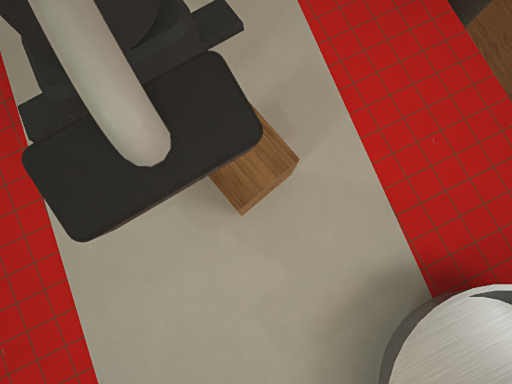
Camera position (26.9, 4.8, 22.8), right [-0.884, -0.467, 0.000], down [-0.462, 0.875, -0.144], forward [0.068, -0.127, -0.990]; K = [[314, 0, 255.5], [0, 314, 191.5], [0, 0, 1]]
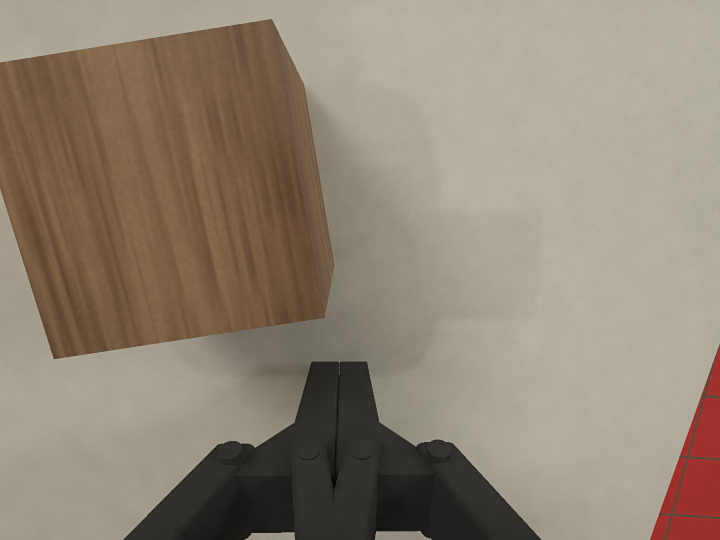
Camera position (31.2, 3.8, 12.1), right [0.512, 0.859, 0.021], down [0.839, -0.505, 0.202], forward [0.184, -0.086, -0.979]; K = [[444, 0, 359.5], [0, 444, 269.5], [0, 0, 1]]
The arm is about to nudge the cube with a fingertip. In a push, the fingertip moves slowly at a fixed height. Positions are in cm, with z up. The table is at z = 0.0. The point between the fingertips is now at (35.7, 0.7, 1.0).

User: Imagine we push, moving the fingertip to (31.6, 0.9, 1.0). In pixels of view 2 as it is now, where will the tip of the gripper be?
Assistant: (262, 255)

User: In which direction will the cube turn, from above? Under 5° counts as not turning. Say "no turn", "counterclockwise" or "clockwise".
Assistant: no turn

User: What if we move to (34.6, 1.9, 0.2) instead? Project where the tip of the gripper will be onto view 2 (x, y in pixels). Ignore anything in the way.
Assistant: (358, 320)
